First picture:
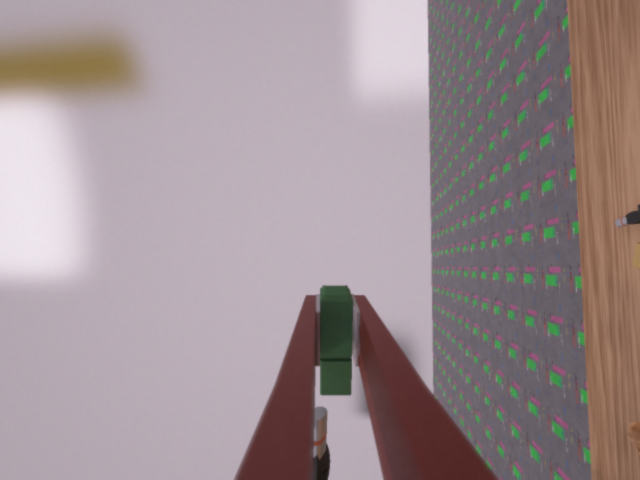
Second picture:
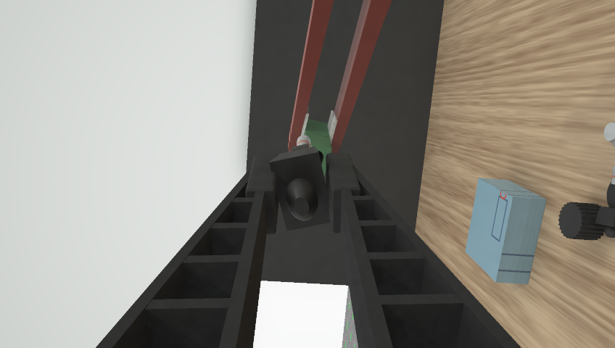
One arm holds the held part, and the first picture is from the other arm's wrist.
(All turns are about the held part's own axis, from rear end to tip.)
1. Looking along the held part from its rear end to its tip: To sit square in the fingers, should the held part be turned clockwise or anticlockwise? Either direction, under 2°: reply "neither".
Clockwise
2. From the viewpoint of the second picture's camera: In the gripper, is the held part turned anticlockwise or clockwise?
Anticlockwise
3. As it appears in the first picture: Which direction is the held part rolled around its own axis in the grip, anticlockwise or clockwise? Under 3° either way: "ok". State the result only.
Clockwise
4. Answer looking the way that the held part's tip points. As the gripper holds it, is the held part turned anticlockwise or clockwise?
Anticlockwise
